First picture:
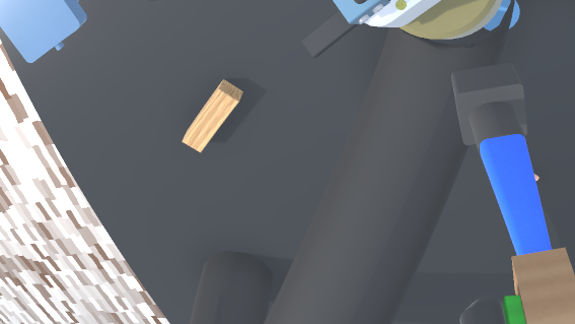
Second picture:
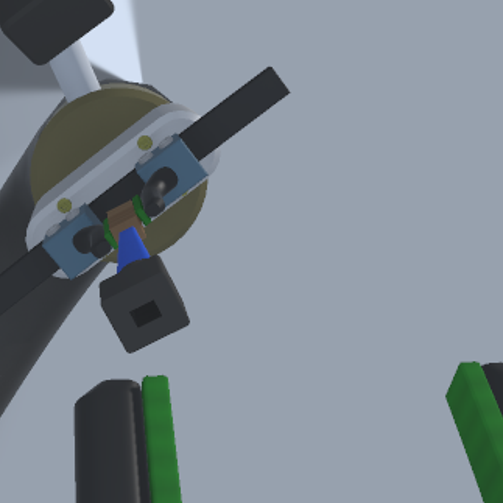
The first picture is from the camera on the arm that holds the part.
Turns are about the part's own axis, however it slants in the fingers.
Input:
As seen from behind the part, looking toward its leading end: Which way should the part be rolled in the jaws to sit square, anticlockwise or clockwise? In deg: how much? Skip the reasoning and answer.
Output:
Clockwise, 11 degrees

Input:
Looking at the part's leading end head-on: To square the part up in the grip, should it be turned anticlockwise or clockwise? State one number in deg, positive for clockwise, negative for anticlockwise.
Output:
-11
